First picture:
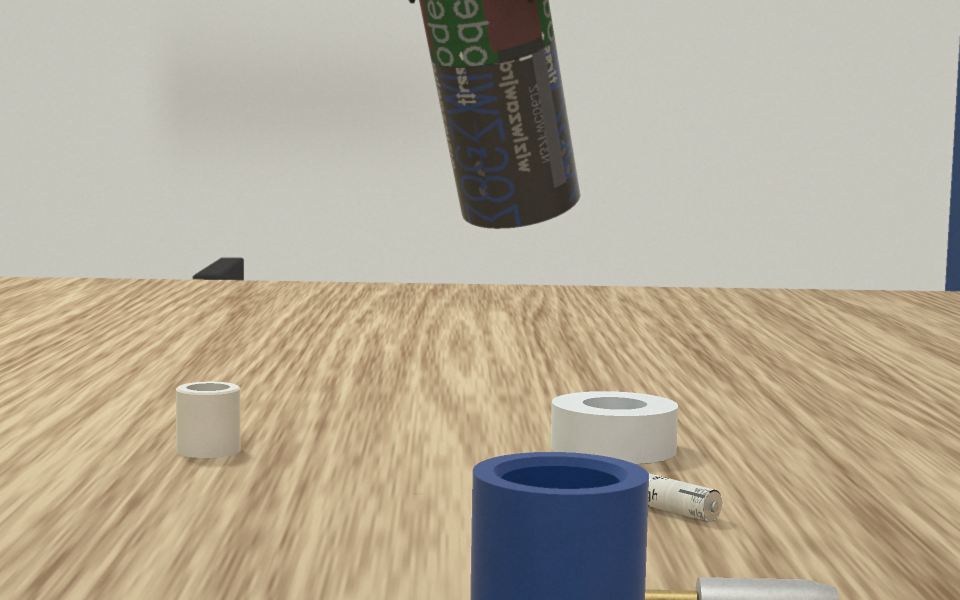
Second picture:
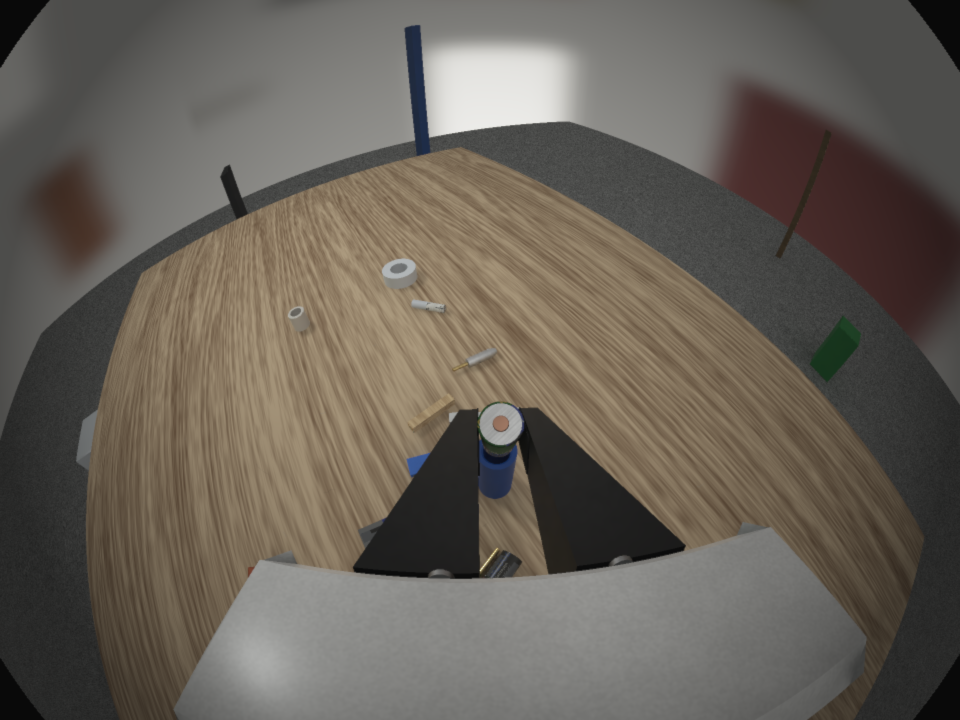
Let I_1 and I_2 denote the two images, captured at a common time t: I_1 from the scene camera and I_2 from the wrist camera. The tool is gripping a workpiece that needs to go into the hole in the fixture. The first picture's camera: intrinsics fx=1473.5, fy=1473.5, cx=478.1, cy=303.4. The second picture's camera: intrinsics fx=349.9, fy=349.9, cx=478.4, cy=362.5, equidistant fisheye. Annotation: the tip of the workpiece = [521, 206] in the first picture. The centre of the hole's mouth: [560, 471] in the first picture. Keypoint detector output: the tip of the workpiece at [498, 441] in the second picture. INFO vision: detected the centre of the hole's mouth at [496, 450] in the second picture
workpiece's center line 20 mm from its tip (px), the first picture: [498, 80]
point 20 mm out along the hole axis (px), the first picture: [563, 351]
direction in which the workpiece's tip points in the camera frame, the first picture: [0.18, 0.89, 0.41]
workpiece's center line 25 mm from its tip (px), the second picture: [499, 436]
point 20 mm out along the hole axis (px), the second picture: [497, 437]
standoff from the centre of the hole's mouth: 0.044 m
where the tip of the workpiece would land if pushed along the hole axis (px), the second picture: [496, 470]
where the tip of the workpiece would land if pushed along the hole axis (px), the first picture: [515, 490]

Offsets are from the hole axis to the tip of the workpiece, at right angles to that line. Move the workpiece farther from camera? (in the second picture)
Yes

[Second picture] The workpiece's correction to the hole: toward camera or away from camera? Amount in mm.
Away from camera, 15 mm.

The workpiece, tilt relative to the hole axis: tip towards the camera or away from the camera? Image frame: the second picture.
away

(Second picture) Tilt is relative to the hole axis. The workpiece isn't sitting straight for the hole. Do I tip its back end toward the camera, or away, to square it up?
Away
